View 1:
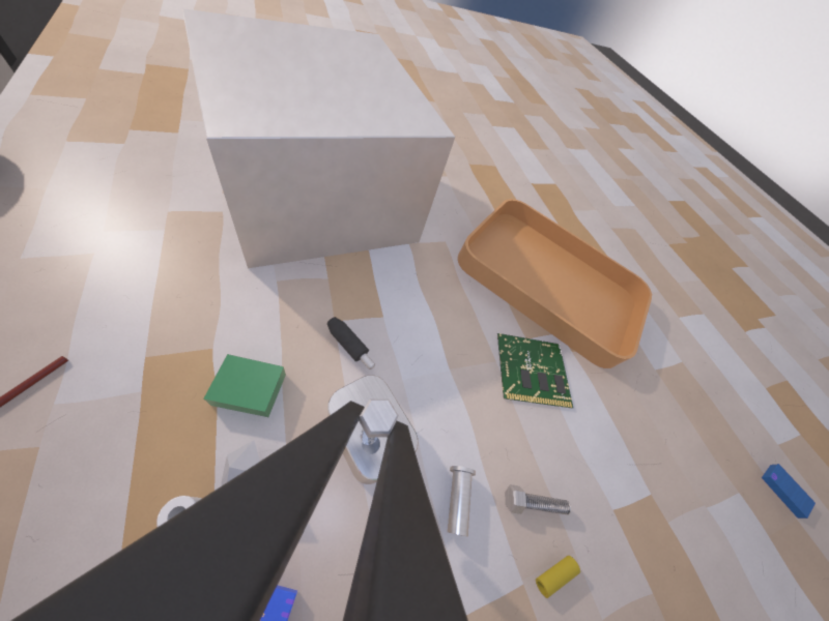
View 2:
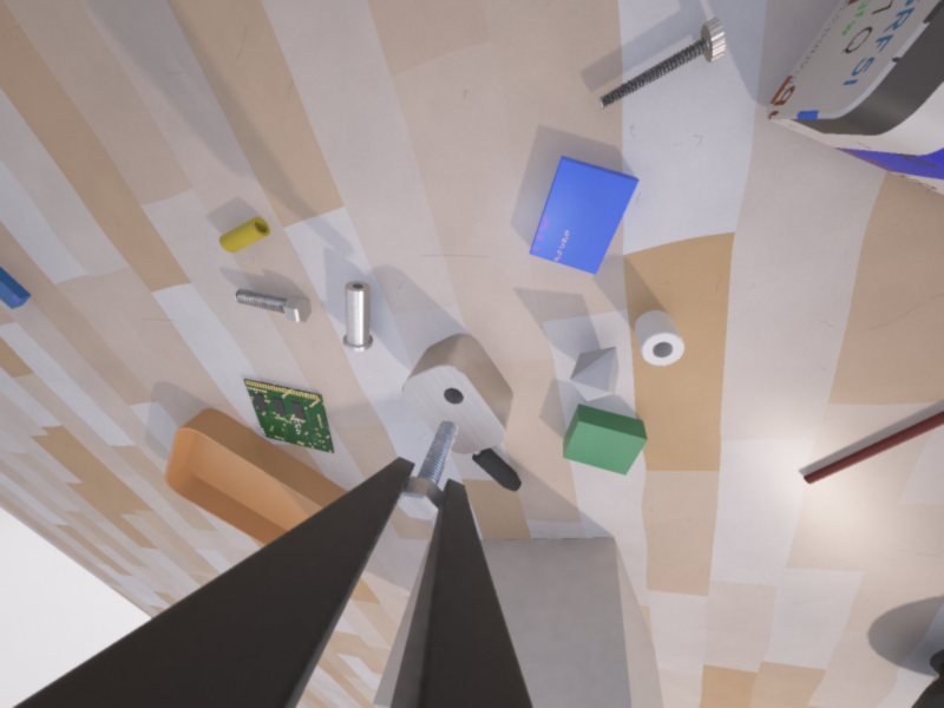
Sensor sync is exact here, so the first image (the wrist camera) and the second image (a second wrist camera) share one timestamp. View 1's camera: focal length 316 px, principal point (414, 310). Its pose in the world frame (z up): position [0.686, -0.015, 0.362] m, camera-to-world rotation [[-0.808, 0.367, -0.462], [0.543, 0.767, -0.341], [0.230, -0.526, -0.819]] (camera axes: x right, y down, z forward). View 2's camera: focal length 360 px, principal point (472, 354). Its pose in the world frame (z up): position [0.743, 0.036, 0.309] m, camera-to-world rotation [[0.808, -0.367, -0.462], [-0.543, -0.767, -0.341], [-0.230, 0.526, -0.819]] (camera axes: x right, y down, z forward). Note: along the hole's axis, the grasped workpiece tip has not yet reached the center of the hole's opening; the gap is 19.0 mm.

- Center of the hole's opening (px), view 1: (371, 444)
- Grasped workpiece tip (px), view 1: (368, 436)
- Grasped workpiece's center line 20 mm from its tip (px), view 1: (373, 426)
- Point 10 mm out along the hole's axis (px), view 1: (373, 440)
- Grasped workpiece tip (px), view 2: (449, 427)
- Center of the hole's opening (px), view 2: (453, 396)
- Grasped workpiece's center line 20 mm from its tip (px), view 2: (433, 465)
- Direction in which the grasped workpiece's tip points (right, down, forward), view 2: [0.23, -0.53, 0.82]
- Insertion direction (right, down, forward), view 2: [0.23, -0.53, 0.82]
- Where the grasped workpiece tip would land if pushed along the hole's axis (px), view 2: (461, 397)
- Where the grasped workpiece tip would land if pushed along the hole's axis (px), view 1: (364, 443)
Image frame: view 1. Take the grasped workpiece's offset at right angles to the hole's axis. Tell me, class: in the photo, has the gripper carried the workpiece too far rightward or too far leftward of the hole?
It has carried it too far leftward.
